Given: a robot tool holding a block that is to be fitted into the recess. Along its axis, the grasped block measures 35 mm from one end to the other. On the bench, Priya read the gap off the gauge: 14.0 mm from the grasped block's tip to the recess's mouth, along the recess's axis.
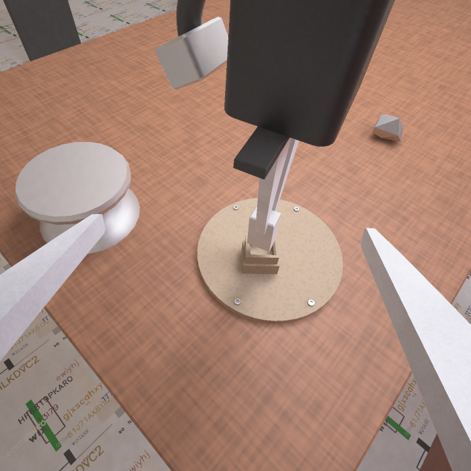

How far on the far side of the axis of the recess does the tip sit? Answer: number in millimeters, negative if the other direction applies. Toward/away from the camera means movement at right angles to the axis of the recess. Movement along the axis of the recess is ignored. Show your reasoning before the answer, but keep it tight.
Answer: Tip at x=261, y=241, recess at x=261, y=246
Gap along the axis ≈ 14.0 mm
Pushed straight in, it lands at x=259, y=250
Its miss has a component of 5.0 px towards the camera
Scale that way ≈ 0.94 px/mm
Offset = 5.0 / 0.94 = 5.3 mm
Final answer: -5.3

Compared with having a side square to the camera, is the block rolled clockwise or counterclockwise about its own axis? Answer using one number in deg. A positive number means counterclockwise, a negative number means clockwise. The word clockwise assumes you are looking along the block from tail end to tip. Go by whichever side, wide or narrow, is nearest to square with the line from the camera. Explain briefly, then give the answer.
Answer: Across its tip, its midline runs from x=251, y=237 to x=271, y=245
Square to the camera, that would run from x=250, y=240 to x=271, y=243
So it's rolled about 16° clockwise
Final answer: -16

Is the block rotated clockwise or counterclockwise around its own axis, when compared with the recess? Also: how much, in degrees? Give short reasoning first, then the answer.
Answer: Across its tip, its midline runs from x=251, y=237 to x=271, y=245
Matched to the recess, that would run from x=250, y=241 to x=272, y=241
So it's rolled about 26° clockwise
Final answer: clockwise, 26°
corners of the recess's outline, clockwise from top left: x=249, y=238, x=272, y=239, x=274, y=253, x=250, y=253
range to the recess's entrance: 29.5 cm
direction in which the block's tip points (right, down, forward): [-0.01, 0.59, 0.81]
